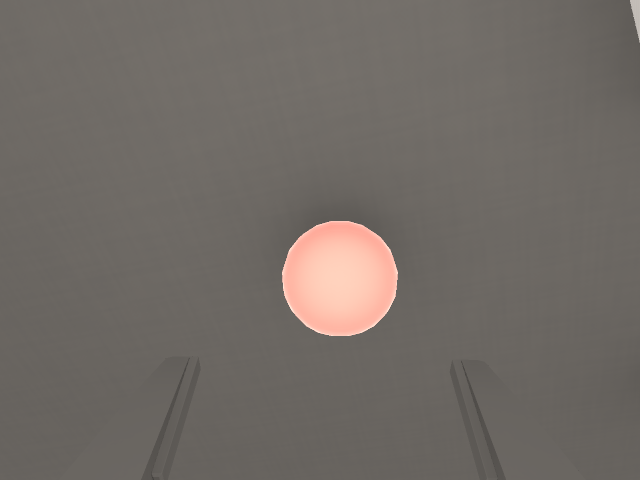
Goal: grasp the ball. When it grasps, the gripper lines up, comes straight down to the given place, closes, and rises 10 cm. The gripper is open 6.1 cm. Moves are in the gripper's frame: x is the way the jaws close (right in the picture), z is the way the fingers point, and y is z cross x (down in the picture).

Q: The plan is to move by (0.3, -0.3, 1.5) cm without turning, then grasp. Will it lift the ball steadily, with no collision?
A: No.

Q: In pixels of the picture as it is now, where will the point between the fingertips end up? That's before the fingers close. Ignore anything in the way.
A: (338, 316)

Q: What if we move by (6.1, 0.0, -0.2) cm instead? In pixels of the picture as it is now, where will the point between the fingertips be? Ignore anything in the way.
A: (578, 372)

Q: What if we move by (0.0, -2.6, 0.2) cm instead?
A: (325, 272)

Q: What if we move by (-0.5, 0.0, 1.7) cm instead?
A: (306, 317)

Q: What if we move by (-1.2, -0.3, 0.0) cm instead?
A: (275, 353)
